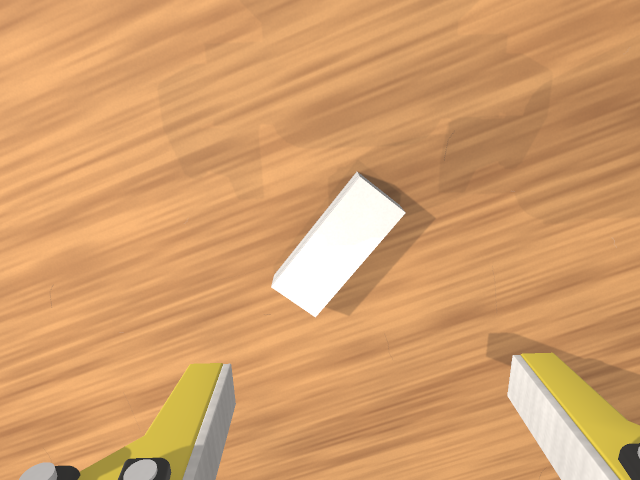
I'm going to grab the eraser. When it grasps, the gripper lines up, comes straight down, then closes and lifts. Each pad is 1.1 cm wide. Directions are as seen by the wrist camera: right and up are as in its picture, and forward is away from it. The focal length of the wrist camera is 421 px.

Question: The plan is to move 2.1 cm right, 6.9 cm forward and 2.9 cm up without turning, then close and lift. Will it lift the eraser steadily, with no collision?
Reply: No
